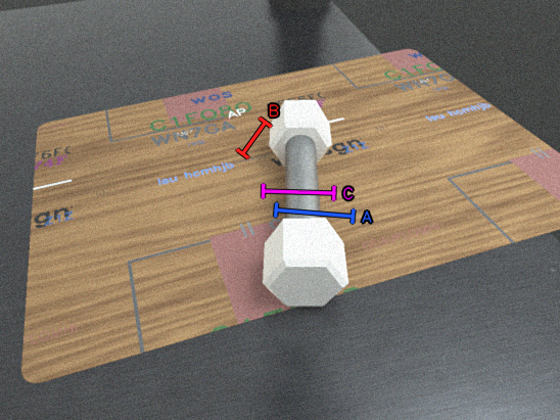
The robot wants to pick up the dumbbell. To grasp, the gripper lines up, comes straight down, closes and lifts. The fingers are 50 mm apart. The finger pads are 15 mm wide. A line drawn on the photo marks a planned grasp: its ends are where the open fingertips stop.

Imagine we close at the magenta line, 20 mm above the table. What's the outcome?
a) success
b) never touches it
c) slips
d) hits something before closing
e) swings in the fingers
a
